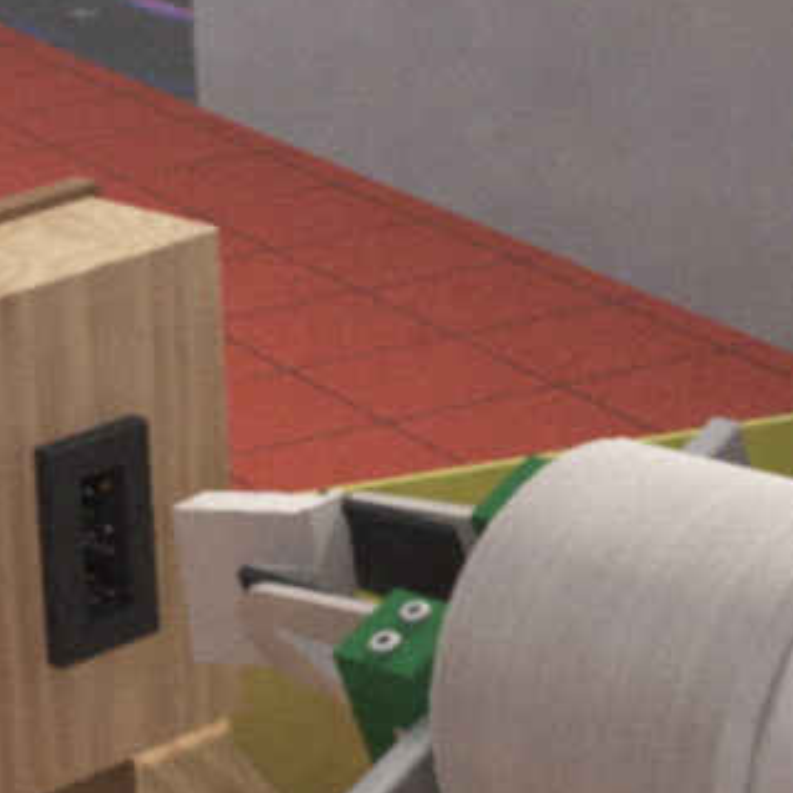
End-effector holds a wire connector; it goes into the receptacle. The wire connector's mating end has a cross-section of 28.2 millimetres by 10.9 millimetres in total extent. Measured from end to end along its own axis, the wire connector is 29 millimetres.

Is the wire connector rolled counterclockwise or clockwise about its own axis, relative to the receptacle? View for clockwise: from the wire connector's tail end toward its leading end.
Clockwise
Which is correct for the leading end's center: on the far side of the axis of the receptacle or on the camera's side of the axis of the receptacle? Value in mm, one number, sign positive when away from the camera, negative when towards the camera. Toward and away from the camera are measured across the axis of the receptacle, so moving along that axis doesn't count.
0.0
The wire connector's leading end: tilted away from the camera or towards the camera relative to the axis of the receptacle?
Towards
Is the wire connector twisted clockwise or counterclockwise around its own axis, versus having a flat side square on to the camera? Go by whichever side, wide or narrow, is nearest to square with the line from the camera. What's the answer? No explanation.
Counterclockwise
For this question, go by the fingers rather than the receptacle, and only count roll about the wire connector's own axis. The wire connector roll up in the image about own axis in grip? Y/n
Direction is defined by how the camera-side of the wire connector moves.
Yes
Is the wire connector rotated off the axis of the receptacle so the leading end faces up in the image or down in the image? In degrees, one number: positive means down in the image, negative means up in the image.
14
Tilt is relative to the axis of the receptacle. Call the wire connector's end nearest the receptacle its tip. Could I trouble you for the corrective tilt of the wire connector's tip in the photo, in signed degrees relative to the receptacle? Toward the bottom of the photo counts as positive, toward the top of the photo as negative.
-14°
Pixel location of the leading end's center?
(198, 576)
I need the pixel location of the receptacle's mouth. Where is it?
(106, 544)
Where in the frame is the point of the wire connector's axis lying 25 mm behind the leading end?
(319, 582)
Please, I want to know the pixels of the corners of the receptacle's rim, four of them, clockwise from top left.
(79, 479), (124, 463), (133, 608), (88, 626)
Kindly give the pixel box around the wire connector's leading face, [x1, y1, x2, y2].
[171, 491, 225, 662]
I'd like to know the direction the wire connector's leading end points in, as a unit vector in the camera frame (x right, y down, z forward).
[-0.76, 0.02, 0.65]
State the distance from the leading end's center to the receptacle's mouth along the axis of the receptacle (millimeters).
24.2 mm
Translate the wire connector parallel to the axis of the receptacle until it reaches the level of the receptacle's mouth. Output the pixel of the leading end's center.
(106, 544)
